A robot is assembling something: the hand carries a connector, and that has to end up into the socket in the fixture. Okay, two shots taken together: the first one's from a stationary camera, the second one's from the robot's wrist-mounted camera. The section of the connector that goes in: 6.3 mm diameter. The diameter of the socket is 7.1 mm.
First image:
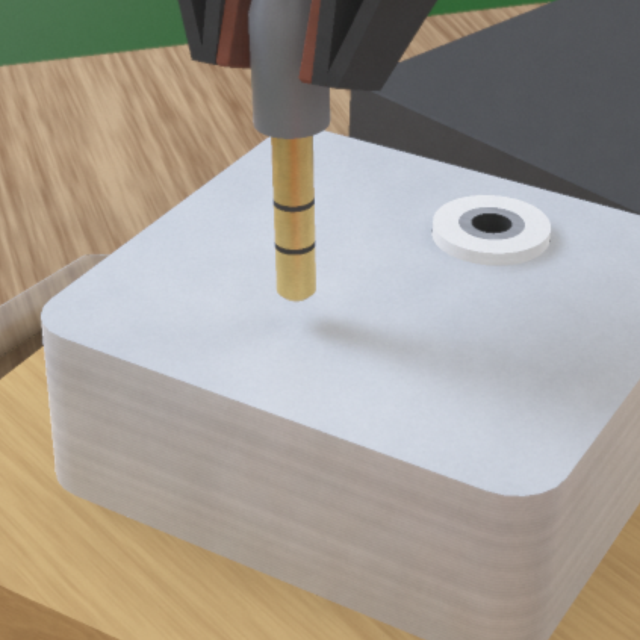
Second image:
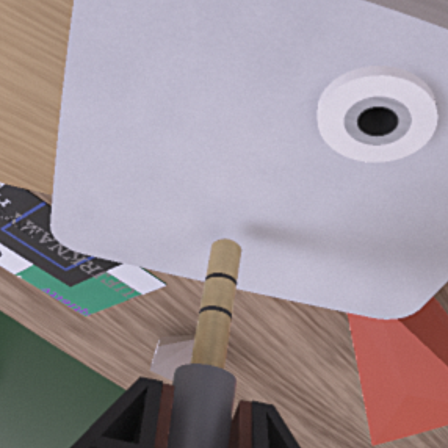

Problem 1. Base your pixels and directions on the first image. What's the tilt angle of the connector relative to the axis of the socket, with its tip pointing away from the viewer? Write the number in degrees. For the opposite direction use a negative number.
-1

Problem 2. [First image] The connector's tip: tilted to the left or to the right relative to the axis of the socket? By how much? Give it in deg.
right, 2 degrees

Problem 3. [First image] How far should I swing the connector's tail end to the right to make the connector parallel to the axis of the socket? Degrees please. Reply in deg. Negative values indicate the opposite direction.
2

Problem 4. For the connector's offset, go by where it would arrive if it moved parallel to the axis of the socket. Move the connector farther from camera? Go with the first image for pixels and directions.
Yes

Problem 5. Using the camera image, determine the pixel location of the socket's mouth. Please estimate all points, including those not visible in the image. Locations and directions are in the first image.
(491, 223)

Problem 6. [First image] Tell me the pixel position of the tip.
(296, 294)

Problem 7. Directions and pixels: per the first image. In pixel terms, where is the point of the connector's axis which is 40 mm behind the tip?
(289, 59)

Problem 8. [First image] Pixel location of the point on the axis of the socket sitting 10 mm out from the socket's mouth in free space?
(496, 172)

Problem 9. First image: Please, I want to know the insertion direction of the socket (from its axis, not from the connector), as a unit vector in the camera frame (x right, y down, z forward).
[0.01, 0.82, 0.57]

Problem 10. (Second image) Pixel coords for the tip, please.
(227, 244)

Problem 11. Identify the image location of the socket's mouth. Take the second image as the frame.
(377, 121)

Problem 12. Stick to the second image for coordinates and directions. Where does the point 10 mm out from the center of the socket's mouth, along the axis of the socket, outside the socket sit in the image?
(380, 165)

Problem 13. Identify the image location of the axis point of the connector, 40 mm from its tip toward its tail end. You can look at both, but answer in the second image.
(197, 428)

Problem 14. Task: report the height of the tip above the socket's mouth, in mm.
2.5 mm

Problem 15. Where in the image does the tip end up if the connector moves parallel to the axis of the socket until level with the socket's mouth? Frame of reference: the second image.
(228, 235)

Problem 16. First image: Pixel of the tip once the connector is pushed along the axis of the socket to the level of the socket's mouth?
(296, 307)
